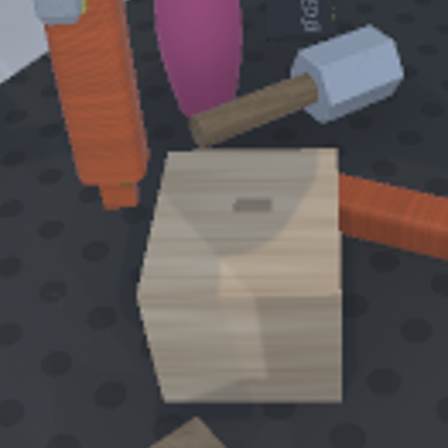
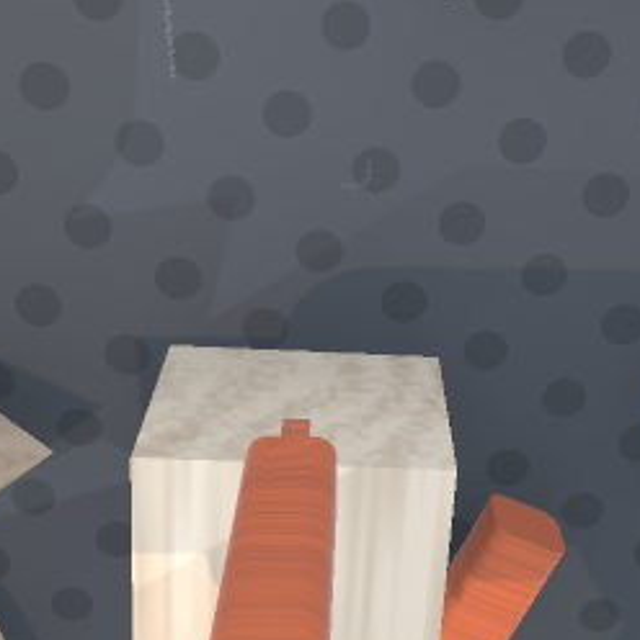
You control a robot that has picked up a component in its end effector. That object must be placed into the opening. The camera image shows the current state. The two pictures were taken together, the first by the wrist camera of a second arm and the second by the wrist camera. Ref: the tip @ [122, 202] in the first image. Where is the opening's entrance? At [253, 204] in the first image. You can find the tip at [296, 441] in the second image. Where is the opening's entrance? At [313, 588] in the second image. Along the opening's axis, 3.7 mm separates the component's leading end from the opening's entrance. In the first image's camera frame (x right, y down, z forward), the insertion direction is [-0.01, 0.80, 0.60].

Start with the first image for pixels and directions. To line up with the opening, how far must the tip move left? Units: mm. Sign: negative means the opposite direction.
-25.7
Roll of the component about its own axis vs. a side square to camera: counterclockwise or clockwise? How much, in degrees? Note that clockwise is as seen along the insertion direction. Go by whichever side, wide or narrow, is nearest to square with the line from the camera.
Can't tell exactly from this view: probably between 44.0° clockwise and 7.0° clockwise. A closer look or another angle would help.
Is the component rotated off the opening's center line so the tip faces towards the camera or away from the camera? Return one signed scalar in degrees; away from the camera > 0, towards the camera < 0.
0.8
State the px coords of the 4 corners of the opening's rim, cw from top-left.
[235, 198], [272, 197], [271, 211], [234, 211]
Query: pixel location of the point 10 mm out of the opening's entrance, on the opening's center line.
[249, 164]
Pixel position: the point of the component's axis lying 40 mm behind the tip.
[85, 22]
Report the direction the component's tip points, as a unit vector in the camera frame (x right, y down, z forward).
[-0.01, 0.79, 0.62]
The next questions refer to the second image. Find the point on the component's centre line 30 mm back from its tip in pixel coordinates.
[277, 607]
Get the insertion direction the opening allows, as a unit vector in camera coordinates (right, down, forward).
[-0.03, -0.32, 0.95]
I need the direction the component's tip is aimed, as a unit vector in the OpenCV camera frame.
[-0.01, -0.31, 0.95]
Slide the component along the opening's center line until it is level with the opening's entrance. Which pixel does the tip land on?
[298, 425]
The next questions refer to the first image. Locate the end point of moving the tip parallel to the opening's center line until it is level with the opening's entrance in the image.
[125, 216]
